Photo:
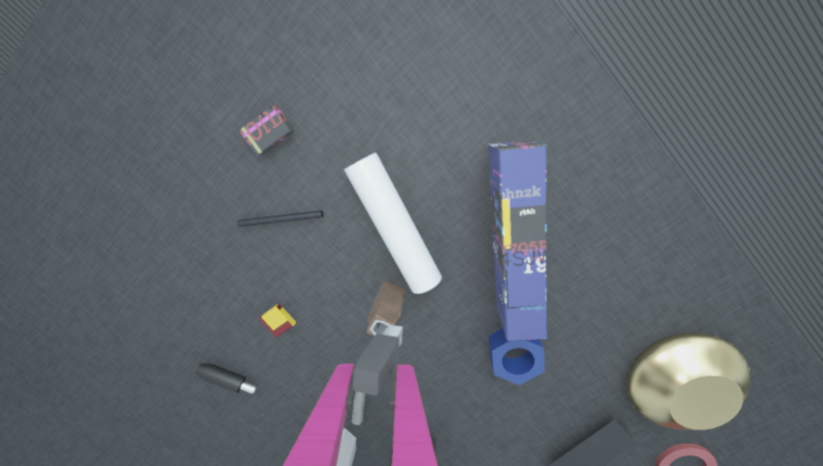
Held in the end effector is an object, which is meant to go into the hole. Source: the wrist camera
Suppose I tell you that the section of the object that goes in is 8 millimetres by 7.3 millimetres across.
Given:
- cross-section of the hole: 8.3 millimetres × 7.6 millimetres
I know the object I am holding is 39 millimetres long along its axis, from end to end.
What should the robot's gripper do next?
Swing the object's tail end 9.8° to the right and 5.0° further from the camera, pivoting on its leading end. Twist it 26.2° clockwise, as seen from its tail end. Move the object 7.7 mm to the left and 19.7 mm further from the camera. Then push it straight in.
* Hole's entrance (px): [380, 328]
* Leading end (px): [394, 333]
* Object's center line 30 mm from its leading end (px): [373, 368]
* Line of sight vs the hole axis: 34.4°
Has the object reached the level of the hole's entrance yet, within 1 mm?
No
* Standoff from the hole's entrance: 29.5 mm
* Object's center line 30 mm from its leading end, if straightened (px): [384, 377]
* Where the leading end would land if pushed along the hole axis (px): [401, 302]
